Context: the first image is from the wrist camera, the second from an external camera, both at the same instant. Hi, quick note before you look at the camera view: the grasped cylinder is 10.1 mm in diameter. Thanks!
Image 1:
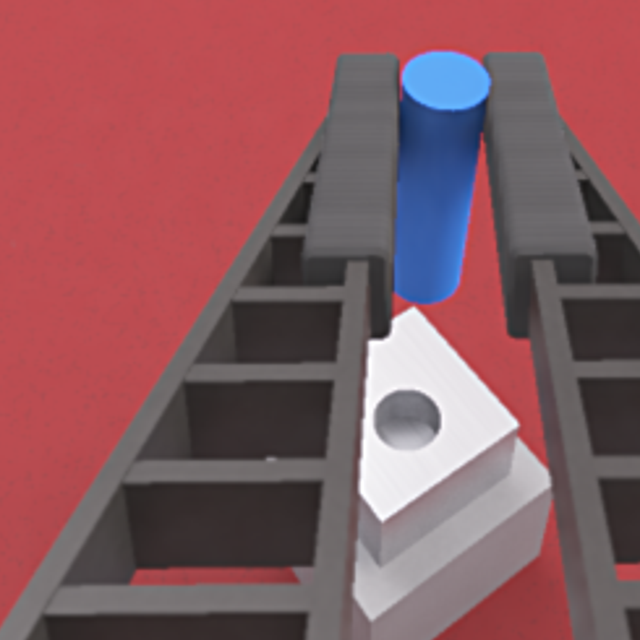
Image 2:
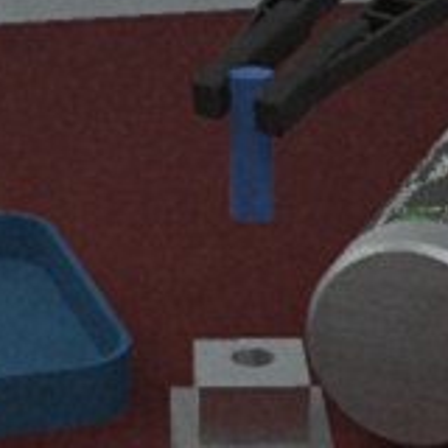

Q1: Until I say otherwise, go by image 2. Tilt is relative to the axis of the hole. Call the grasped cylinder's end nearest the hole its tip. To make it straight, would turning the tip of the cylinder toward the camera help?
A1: No

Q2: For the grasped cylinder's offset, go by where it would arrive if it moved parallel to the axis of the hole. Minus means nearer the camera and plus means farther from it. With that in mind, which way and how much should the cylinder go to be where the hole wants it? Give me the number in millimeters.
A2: -0.9 mm

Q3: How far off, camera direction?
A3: 0.9 mm too far from the camera.

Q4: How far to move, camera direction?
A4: 0.9 mm toward the camera.
